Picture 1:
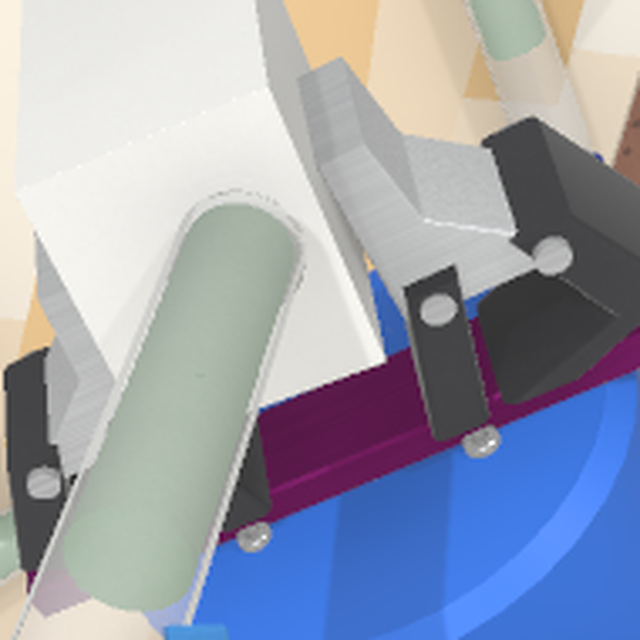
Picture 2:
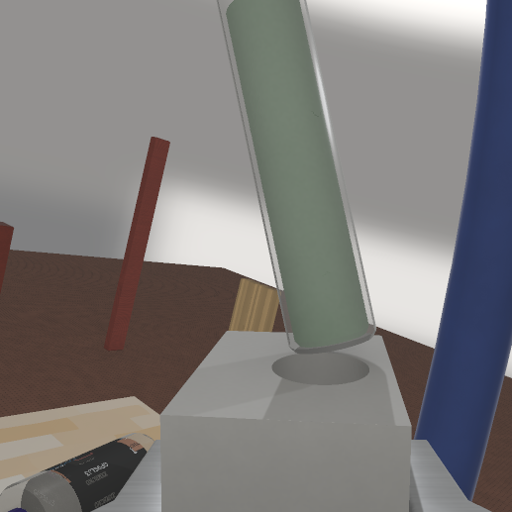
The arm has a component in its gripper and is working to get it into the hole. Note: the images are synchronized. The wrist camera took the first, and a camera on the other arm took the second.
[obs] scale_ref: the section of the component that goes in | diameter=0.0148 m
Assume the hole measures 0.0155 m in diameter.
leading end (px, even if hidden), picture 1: (242, 244)
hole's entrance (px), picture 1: (237, 267)
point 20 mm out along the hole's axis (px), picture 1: (249, 366)
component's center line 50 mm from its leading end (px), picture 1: (145, 511)
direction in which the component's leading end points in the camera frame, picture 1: [0.27, -0.65, 0.71]
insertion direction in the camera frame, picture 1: [0.02, -0.67, 0.74]
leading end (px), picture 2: (333, 342)
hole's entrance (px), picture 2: (320, 367)
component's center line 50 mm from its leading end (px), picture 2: (271, 51)
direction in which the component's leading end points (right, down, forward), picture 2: [0.21, 0.98, -0.03]
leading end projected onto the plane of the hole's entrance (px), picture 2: (333, 359)
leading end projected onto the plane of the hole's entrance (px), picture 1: (240, 232)
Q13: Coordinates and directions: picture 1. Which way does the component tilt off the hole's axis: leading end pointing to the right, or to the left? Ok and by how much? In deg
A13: right, 14°
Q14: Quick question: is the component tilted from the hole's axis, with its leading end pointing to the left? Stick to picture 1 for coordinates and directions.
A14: no
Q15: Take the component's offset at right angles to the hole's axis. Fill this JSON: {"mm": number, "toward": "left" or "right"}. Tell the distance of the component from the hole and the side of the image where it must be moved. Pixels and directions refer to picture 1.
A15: {"mm": 0.8, "toward": "left"}
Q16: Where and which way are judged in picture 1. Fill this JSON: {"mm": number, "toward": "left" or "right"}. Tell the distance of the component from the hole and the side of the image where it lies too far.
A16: {"mm": 0.8, "toward": "right"}
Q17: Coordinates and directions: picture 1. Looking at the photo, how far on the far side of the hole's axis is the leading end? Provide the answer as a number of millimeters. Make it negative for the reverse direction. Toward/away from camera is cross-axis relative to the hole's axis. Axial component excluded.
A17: -4.7
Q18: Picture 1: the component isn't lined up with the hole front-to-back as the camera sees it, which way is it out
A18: forward, toward the camera
